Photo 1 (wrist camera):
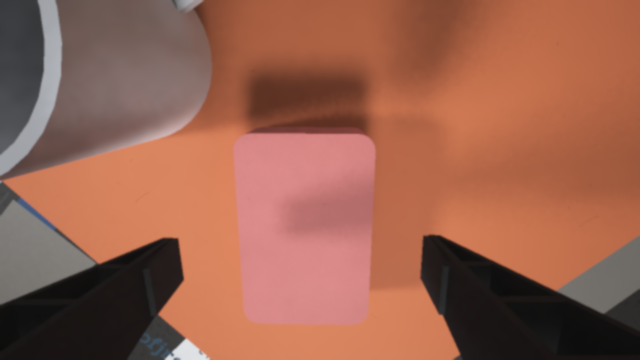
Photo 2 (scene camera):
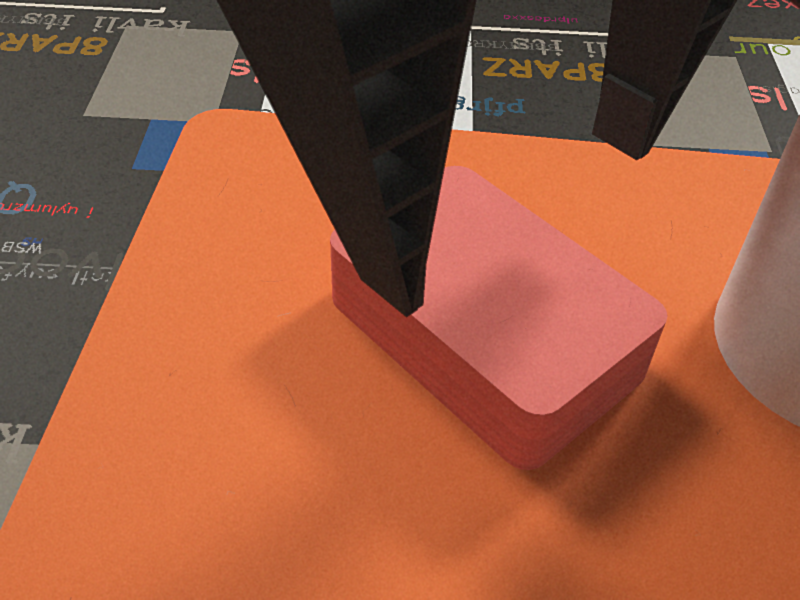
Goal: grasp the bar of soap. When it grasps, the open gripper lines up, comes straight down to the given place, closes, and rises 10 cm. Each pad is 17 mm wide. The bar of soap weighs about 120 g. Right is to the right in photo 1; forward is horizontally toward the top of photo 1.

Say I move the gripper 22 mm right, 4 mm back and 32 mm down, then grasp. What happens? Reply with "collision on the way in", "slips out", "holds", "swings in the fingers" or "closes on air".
collision on the way in

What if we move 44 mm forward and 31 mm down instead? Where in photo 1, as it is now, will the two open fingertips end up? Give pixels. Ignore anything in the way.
(202, 127) and (408, 123)
